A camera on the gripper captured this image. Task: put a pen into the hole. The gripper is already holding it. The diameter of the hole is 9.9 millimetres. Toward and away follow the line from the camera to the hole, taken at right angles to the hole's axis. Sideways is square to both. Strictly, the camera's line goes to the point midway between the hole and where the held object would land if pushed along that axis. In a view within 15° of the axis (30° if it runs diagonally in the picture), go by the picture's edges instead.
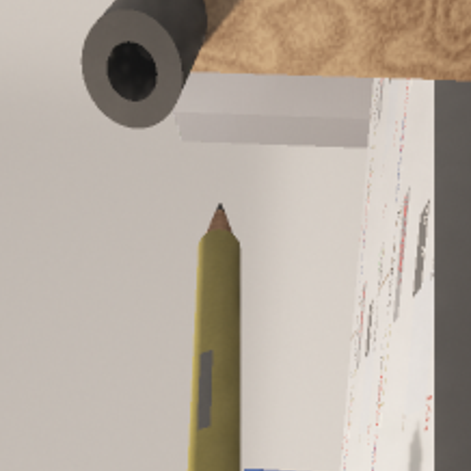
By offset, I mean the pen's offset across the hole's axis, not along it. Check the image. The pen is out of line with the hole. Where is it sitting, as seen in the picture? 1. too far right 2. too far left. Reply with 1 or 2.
1

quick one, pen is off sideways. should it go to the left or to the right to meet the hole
to the left

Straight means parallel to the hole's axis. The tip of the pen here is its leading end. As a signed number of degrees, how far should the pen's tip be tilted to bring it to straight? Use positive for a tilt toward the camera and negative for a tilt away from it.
-6.1°

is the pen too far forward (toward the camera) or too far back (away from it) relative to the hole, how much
too far back, 10.3 mm

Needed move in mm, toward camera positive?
10.3 mm

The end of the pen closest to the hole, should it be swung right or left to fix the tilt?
It should be swung right.

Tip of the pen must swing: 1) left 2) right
2

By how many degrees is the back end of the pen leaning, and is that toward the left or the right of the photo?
8.6°, toward the right.
